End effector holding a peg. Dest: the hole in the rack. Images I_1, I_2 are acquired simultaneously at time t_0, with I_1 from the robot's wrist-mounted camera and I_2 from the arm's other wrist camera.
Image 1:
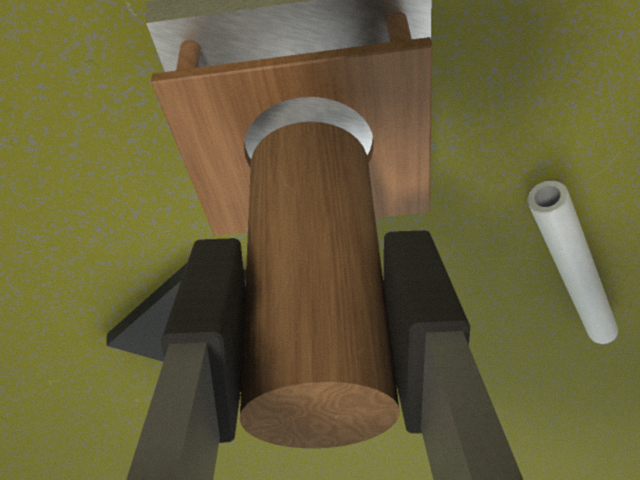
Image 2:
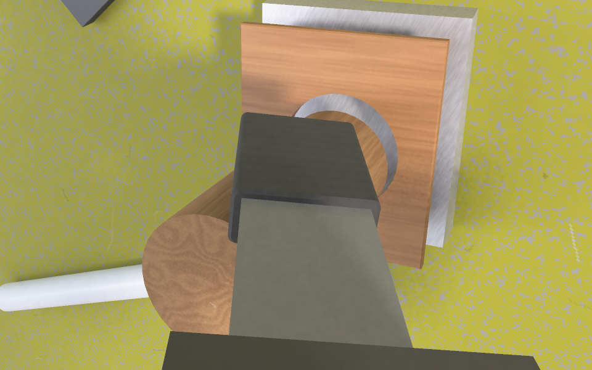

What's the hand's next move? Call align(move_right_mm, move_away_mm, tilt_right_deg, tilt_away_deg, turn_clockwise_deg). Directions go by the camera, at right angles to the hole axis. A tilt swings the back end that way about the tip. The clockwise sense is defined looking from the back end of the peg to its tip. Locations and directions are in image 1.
align(0.1, 1.4, 0, 0, 0)
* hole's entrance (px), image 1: [309, 149]
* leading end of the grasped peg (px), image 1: [309, 167]
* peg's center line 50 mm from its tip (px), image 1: [317, 355]
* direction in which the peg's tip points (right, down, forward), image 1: [-0.04, -0.78, 0.63]
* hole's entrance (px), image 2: [338, 152]
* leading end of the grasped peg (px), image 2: [334, 163]
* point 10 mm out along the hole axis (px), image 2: [325, 165]
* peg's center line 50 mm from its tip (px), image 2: [245, 255]
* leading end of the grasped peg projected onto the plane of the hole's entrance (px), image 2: [343, 153]
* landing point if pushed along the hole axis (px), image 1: [308, 145]
